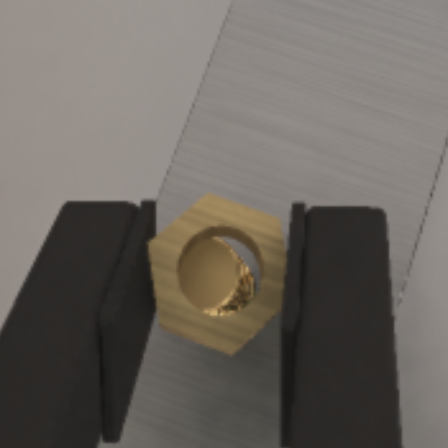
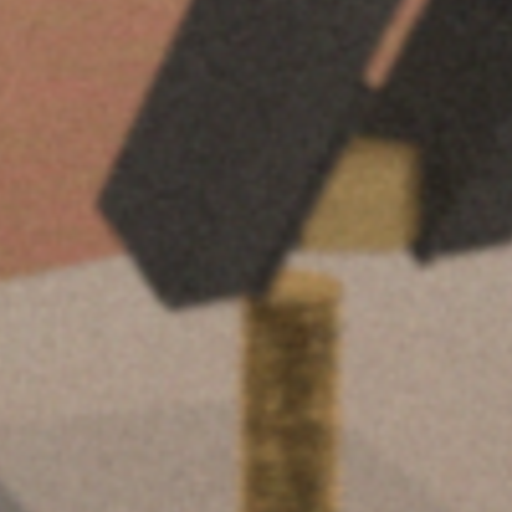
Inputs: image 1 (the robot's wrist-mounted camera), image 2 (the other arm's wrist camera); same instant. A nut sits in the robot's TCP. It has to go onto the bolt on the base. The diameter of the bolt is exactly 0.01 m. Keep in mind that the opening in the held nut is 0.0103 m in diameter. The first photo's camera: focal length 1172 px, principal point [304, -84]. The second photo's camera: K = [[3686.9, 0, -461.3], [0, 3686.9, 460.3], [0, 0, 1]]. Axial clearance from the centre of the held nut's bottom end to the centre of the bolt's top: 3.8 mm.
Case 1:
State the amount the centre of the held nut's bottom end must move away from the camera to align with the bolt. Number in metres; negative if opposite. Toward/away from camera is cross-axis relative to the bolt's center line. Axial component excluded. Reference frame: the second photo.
-0.001
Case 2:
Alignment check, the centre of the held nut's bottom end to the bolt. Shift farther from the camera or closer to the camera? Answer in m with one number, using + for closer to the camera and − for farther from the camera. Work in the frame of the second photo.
0.001
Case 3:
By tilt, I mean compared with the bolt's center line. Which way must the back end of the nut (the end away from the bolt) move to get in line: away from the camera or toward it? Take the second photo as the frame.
Toward it
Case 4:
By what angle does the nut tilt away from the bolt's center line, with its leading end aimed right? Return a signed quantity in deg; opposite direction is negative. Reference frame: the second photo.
-3.0
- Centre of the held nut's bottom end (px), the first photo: [219, 278]
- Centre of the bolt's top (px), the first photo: [202, 273]
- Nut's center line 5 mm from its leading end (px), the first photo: [220, 273]
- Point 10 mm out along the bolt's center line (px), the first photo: [193, 266]
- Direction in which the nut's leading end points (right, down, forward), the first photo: [-0.08, 0.41, 0.91]
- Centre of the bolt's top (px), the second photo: [290, 282]
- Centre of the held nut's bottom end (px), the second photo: [320, 239]
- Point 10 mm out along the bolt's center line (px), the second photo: [291, 176]
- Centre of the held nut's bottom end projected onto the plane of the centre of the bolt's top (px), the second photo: [319, 279]
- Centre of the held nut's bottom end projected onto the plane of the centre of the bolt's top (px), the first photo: [222, 280]
